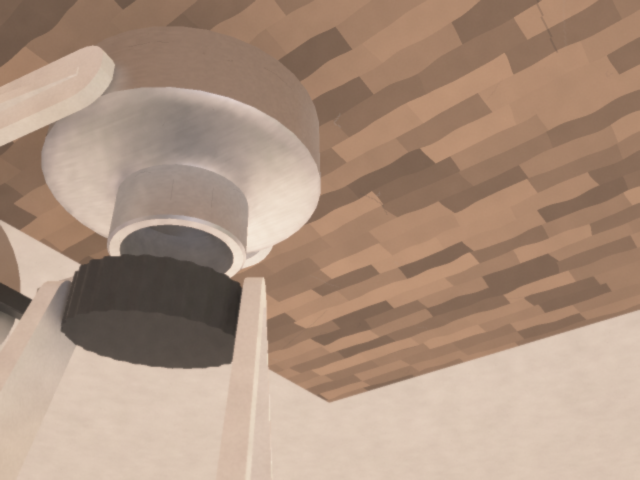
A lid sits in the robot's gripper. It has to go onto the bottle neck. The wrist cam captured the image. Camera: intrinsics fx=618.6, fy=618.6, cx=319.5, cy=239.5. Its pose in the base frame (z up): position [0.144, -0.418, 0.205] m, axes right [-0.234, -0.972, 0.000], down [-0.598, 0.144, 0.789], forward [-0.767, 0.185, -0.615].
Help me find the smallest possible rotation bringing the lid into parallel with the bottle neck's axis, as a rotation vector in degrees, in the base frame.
[5, 4, 0]
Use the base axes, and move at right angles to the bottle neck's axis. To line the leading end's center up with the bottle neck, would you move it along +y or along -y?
+y
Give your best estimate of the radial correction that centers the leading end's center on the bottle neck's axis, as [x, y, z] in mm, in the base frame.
[-10.6, 3.1, -0.9]
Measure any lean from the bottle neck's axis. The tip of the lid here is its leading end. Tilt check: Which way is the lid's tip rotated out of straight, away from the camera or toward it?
The tip is rotated 6° toward the camera.
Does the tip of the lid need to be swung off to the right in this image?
No.
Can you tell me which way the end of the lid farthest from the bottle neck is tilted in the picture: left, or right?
Left
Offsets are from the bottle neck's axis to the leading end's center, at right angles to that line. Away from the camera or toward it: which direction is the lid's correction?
Away from the camera.
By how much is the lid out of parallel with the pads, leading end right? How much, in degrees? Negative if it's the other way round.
4
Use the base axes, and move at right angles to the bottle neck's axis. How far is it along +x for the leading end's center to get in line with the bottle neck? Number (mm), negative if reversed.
-10.6
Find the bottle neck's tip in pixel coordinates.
(177, 256)
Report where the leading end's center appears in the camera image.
(164, 292)
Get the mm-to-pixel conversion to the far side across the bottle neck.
1.7
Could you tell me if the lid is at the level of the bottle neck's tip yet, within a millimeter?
no
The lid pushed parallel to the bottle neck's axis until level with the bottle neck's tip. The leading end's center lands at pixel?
(171, 235)
